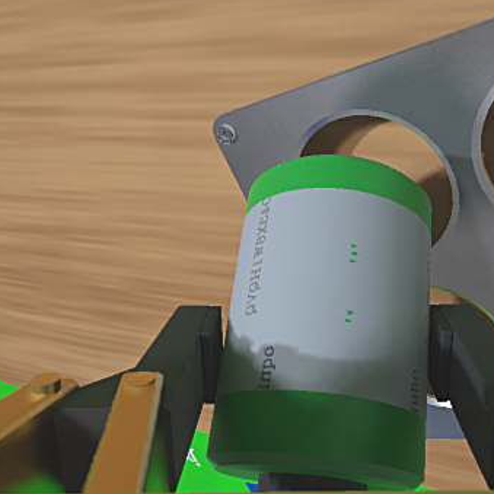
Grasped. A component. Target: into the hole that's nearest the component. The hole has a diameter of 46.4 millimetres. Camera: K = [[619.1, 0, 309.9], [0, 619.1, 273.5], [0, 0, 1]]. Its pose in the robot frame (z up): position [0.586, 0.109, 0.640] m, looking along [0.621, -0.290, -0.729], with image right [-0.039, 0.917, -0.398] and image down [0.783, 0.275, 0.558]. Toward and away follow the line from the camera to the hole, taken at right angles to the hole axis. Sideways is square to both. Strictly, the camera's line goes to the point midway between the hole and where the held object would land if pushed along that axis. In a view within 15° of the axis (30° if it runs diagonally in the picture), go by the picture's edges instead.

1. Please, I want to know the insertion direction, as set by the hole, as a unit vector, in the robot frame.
[0.00, 0.00, -1.00]
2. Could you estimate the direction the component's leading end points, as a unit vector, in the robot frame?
[-0.47, -0.27, -0.84]
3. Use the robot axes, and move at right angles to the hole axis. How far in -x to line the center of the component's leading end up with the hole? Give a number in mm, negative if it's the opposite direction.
-9.8
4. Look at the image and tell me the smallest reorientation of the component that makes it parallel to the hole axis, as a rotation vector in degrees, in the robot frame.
[17, -28, 0]
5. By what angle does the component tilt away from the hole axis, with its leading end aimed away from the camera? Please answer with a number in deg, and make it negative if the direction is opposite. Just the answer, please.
-19.6
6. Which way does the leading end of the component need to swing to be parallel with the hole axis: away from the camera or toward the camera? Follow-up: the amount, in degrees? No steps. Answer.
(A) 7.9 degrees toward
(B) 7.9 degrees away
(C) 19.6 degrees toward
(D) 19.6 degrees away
D
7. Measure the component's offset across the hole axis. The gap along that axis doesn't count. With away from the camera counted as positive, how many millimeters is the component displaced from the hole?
-8.4 mm
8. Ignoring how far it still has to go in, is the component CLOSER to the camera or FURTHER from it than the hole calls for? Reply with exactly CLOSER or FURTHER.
CLOSER
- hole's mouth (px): (369, 196)
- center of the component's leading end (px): (339, 202)
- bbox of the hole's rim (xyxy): [294, 117, 451, 265]
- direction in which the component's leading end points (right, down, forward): [0.10, -0.91, 0.40]
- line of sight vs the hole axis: 34.3 degrees
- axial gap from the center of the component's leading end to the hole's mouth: 22.1 mm
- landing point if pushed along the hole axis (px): (369, 164)
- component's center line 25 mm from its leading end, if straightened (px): (297, 257)
